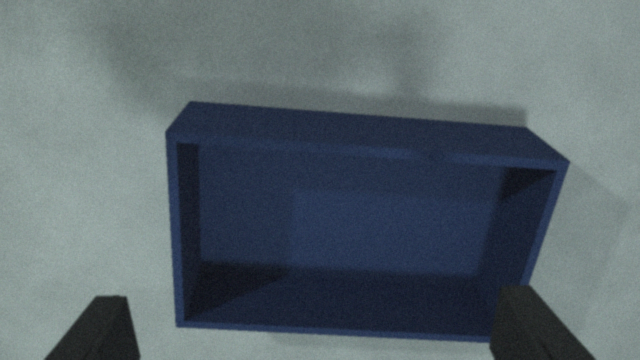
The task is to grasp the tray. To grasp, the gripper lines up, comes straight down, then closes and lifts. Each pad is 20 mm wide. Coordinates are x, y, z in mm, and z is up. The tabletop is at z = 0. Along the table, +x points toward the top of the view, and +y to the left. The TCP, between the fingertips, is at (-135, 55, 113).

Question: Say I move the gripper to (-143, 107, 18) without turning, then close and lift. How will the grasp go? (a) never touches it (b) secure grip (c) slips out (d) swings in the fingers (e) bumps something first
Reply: b

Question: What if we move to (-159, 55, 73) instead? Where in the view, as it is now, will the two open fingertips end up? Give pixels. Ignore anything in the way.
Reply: (183, 297) and (442, 290)
